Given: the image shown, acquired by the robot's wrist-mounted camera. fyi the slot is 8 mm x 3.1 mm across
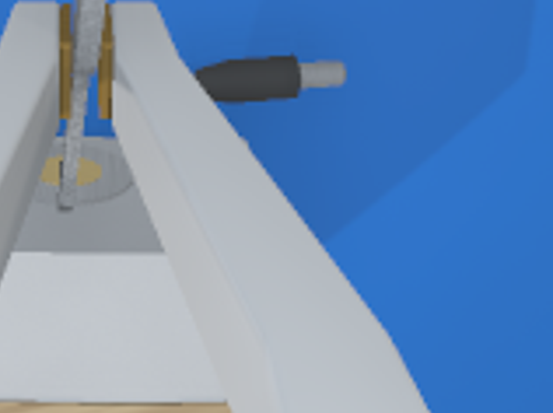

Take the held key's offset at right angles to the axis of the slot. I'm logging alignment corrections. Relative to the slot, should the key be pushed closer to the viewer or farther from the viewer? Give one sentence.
It should be pushed farther from the viewer.
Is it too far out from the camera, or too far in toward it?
Too far in toward the camera, 16.2 mm.
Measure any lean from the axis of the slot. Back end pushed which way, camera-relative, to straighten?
Away from the camera.
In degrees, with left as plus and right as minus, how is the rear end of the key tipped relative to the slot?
-4°
